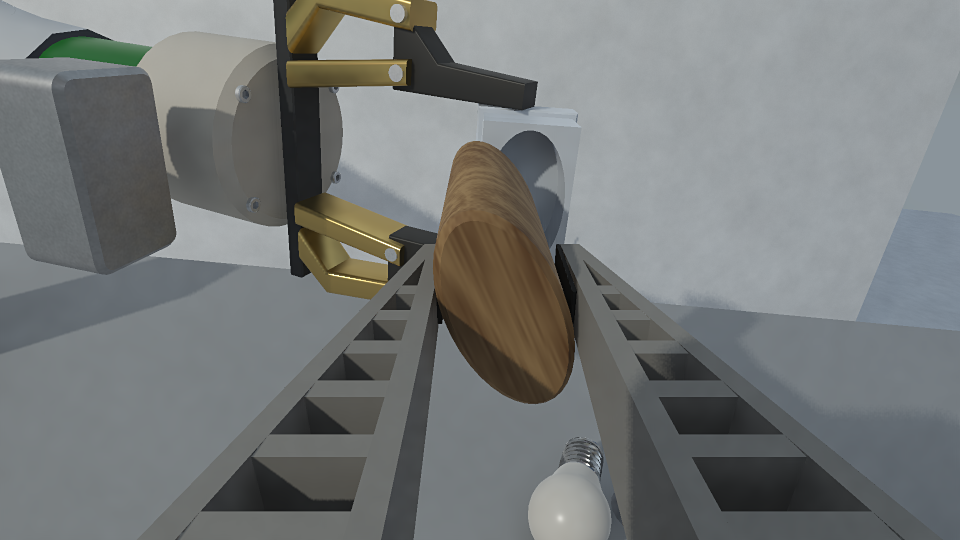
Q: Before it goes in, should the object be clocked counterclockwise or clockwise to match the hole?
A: clockwise
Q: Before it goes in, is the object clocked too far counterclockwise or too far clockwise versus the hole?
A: counterclockwise
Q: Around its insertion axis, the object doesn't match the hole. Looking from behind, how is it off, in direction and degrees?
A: Counter-clockwise by 27°
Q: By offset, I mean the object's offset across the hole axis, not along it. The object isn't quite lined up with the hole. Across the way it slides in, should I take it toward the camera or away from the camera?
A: away
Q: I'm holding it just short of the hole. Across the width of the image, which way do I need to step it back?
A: To the right.
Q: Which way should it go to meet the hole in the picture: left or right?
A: Right
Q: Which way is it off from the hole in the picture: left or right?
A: Left
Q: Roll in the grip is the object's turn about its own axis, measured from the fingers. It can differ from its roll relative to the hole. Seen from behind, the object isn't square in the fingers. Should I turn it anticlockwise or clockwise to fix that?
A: clockwise
